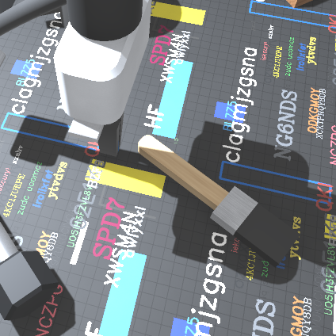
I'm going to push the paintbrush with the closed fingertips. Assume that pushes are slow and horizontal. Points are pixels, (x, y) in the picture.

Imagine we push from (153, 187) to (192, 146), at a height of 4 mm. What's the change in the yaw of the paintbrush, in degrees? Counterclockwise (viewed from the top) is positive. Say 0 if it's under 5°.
-29
